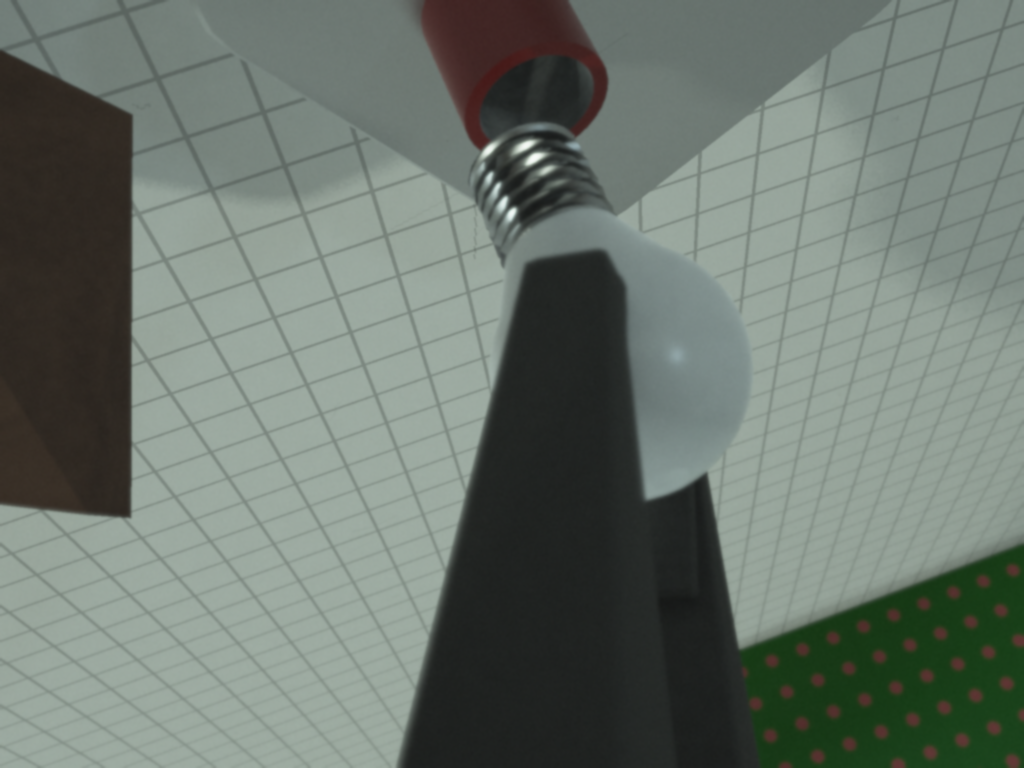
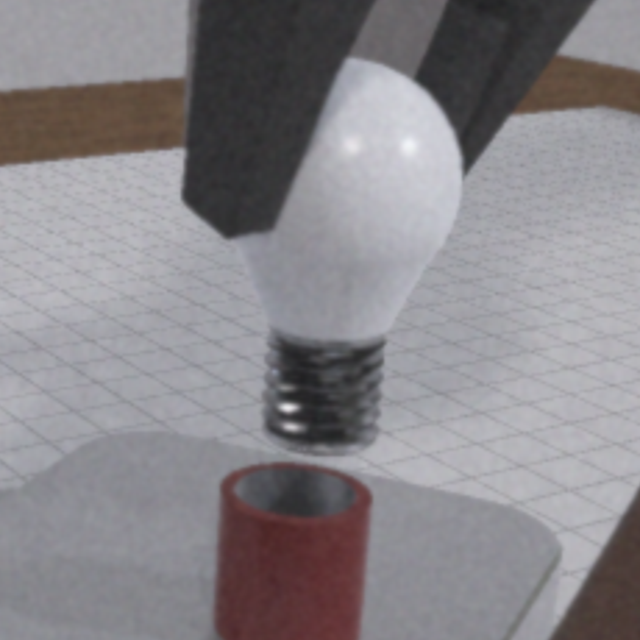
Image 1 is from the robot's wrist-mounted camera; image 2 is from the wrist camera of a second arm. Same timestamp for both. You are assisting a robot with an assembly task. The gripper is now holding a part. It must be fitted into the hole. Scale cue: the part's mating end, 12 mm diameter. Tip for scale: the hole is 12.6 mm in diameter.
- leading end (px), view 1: [523, 164]
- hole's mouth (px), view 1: [537, 103]
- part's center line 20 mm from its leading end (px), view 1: [595, 318]
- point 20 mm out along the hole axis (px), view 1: [607, 244]
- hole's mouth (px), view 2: [295, 491]
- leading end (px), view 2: [318, 435]
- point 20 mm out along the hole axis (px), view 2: [308, 308]
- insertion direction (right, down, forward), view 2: [-0.02, 0.95, 0.33]
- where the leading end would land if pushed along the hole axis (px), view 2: [313, 508]
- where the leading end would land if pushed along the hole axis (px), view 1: [497, 110]
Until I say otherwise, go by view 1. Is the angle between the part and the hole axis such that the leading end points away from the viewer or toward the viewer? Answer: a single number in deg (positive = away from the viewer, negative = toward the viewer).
0.0
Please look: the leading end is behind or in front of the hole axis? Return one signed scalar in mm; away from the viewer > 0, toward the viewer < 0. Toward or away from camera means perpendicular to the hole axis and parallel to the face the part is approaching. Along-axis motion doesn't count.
-1.8
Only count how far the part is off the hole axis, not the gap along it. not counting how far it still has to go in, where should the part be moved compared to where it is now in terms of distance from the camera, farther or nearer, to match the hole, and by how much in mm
farther, 1.8 mm
